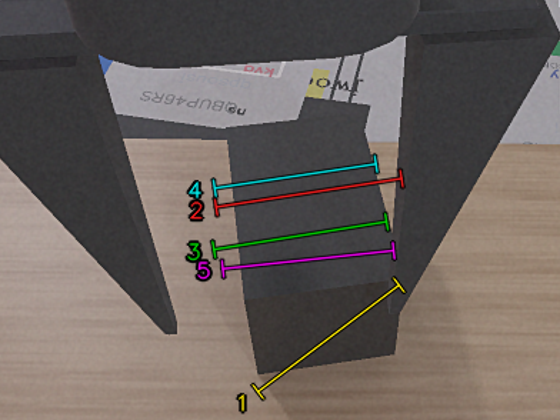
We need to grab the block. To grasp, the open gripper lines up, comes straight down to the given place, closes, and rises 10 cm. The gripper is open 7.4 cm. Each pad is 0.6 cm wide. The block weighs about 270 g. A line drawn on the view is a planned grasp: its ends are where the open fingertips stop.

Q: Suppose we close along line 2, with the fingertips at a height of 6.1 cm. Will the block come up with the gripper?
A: No
